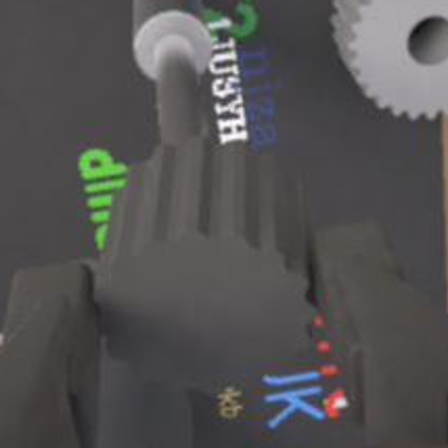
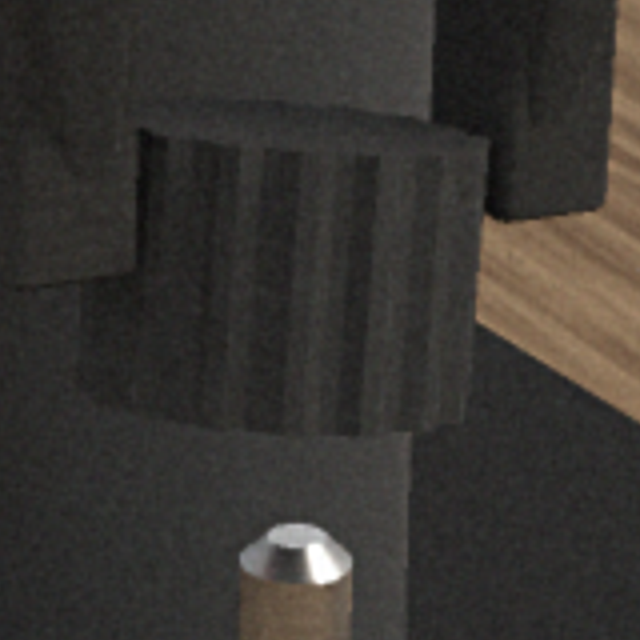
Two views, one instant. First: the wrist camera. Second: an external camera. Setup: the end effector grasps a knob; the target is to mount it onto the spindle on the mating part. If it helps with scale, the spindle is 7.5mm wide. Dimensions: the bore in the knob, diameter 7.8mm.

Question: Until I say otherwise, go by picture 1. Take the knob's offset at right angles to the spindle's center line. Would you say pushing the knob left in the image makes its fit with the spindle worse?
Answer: No

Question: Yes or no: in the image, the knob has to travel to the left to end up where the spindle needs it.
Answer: Yes

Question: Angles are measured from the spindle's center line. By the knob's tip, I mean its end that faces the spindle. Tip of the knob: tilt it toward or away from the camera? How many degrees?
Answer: Away, 8.7°

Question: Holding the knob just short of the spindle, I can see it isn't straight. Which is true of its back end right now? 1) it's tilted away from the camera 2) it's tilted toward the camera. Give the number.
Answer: 1

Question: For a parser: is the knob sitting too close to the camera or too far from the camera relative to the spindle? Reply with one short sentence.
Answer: It is too far from the camera.

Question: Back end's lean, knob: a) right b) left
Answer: b

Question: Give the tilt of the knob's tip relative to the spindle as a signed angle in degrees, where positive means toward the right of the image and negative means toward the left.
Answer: +7.3°

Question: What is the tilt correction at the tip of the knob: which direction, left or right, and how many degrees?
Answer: Left, 7.3°
